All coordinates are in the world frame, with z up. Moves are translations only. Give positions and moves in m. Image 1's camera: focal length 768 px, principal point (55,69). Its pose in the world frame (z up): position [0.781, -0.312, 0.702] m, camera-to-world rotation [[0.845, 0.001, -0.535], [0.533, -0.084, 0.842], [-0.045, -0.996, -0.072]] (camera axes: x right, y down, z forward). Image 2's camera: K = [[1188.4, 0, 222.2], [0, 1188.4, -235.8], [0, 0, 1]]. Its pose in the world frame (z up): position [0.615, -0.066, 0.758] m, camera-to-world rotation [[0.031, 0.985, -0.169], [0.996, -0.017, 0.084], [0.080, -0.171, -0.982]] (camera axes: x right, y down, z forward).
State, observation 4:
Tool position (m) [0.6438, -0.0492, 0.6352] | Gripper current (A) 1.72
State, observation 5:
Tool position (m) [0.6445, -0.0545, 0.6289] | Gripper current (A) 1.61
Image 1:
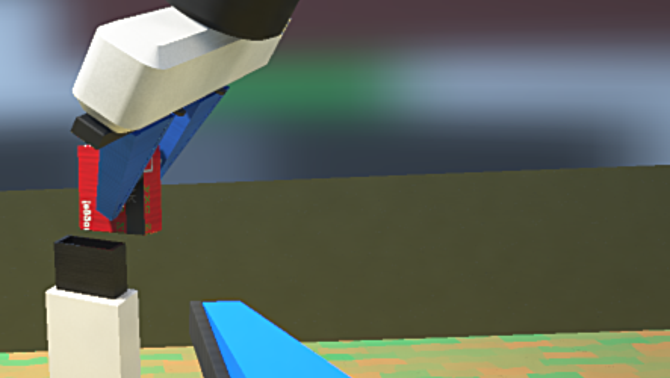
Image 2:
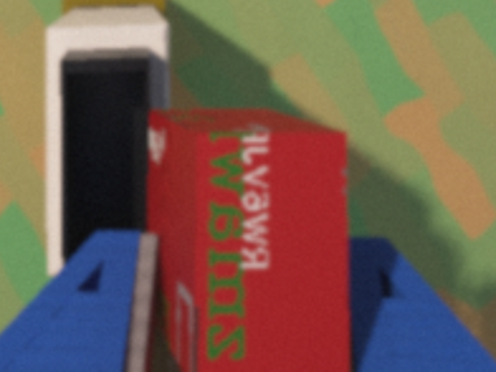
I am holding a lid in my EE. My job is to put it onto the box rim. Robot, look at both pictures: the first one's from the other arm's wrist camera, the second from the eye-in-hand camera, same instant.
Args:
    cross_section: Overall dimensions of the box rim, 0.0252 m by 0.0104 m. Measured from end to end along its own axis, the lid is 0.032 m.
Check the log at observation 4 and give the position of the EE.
[0.6438, -0.0492, 0.6352]

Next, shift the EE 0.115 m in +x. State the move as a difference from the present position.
[0.1150, 0.0000, 0.0000]
